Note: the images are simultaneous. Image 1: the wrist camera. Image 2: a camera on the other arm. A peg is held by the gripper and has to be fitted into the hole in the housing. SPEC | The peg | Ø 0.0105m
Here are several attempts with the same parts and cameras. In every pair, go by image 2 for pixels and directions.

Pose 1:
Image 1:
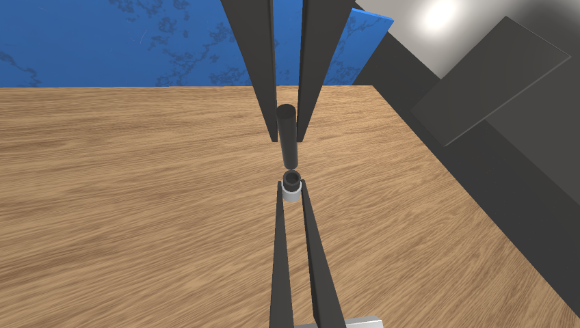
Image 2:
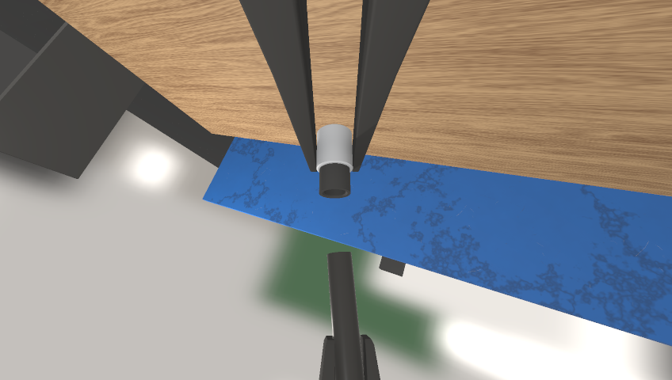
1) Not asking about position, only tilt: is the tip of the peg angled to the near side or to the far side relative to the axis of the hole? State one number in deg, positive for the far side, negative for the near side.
1.8

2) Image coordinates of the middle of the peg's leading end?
(339, 253)

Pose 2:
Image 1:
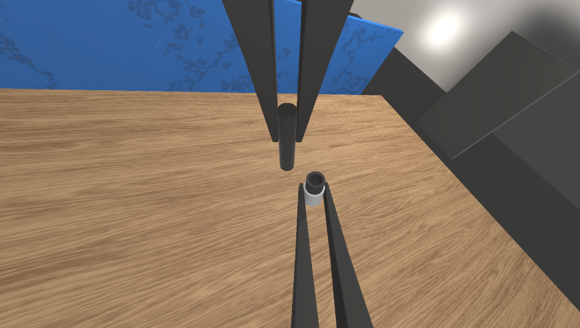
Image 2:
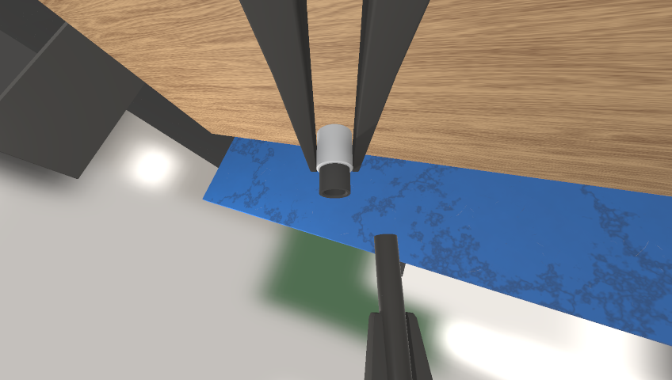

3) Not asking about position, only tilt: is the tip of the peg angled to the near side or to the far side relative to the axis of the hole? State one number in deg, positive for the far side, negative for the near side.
2.7

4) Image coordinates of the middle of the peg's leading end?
(385, 236)

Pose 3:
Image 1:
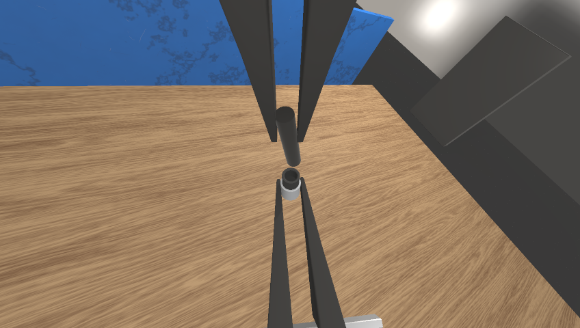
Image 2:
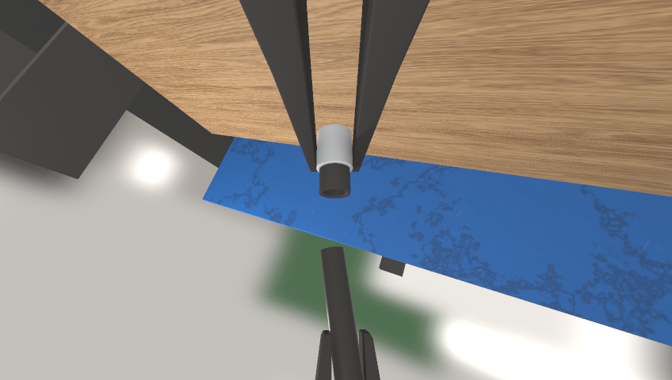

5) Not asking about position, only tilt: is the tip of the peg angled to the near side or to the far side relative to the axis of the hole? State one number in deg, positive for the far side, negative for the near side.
6.3

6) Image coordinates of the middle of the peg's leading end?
(332, 249)

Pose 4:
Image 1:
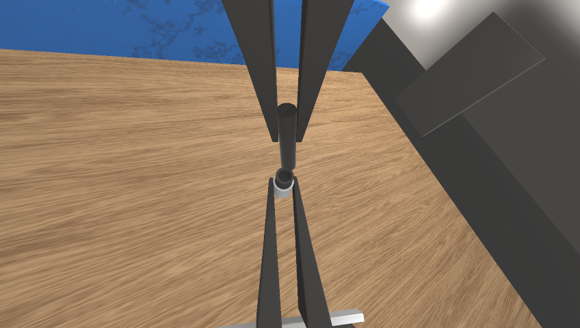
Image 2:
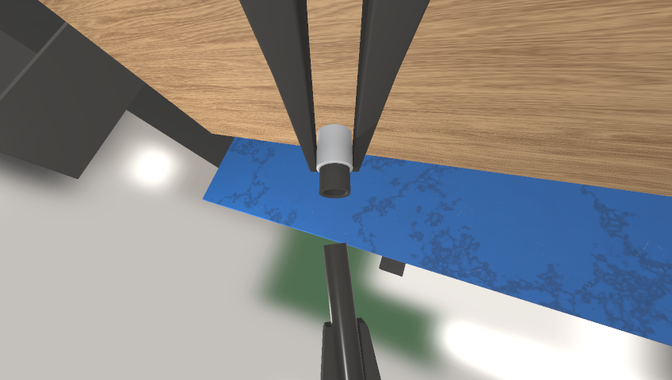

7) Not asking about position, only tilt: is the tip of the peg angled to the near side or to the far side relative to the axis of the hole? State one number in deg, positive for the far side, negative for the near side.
-5.7

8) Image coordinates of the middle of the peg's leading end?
(334, 244)

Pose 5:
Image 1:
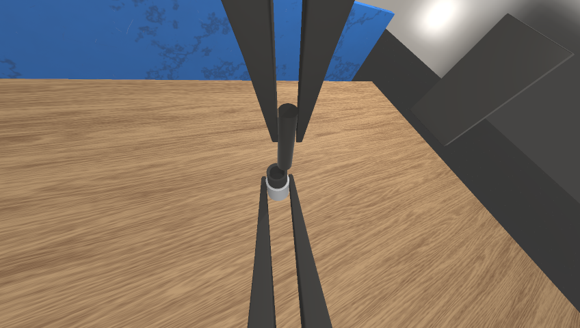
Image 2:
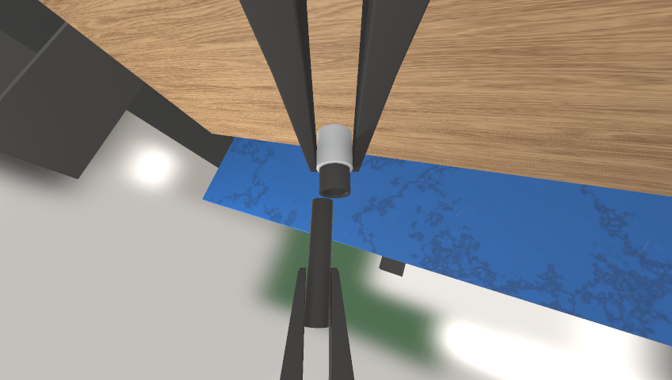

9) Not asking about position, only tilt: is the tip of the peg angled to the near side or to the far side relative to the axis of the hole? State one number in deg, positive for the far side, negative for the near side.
1.3

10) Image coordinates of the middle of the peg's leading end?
(322, 201)

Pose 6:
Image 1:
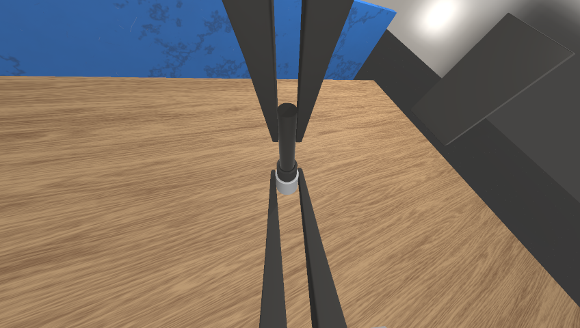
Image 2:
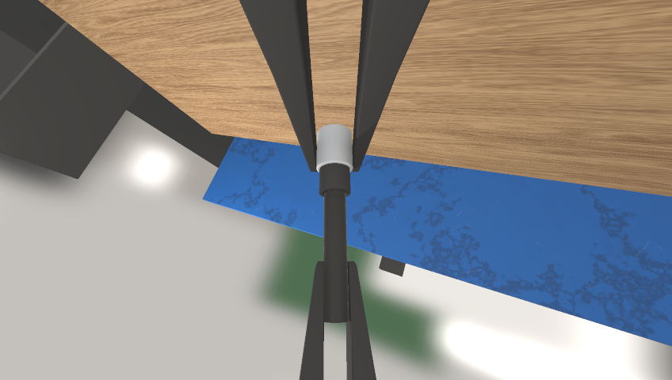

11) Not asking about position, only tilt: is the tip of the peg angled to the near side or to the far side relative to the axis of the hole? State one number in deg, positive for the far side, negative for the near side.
0.0

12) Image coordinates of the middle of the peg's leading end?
(334, 193)
